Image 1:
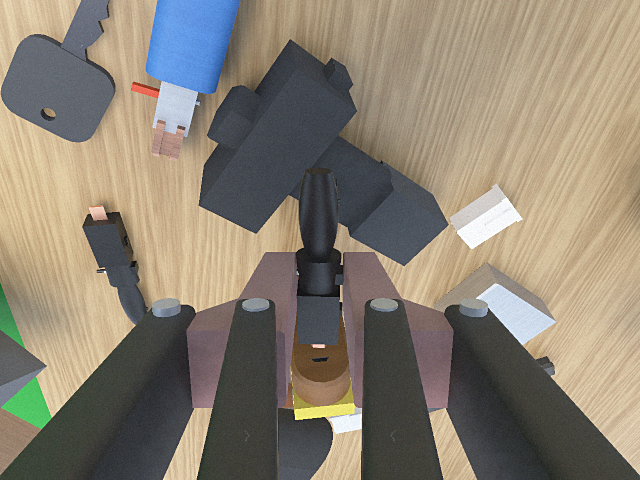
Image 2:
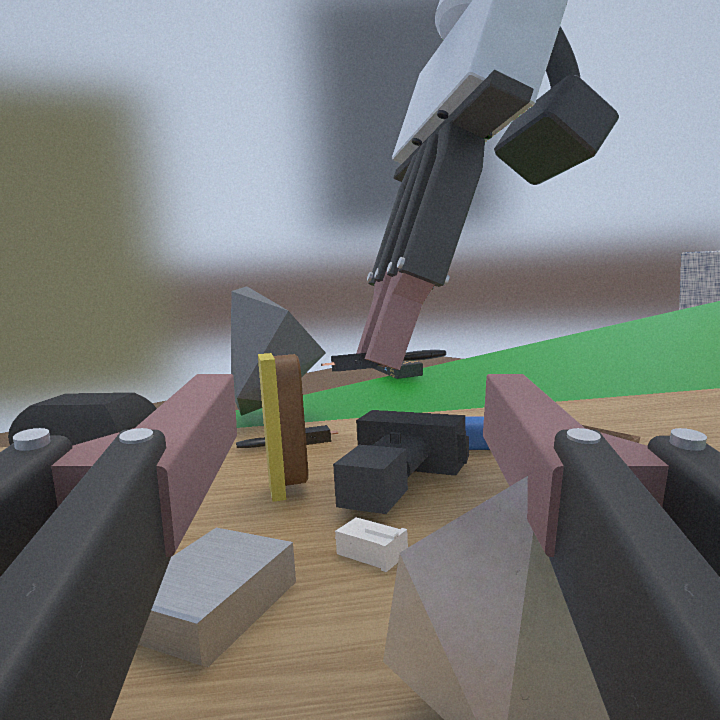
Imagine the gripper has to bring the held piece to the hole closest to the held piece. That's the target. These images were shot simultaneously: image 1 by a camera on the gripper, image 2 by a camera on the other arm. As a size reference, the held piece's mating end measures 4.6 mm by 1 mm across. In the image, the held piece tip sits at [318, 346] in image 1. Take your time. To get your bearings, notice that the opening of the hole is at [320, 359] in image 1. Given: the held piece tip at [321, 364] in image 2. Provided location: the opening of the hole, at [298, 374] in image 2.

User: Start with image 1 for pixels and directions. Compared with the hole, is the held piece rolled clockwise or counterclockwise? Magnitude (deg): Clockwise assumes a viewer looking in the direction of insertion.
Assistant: Clockwise, 8.8°

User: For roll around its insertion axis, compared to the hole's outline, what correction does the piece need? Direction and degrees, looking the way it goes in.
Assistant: Counterclockwise 8.8°

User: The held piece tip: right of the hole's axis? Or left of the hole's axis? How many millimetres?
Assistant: Left, 0.5 mm

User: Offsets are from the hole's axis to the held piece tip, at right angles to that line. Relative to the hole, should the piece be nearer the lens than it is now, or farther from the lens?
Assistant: Farther

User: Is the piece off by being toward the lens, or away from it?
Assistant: Toward the lens, 3.3 mm.
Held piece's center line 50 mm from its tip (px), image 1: [318, 200]
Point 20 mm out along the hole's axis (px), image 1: [320, 314]
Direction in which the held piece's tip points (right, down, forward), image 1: [0.00, 0.77, 0.63]
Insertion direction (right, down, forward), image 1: [0.00, 0.77, 0.63]
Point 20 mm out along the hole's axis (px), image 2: [343, 370]
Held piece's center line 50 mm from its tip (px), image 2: [429, 354]
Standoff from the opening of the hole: 10.5 mm
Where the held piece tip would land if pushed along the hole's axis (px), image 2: [298, 366]
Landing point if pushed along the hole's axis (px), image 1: [318, 368]

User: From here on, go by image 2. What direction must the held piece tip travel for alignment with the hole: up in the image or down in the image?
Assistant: Down
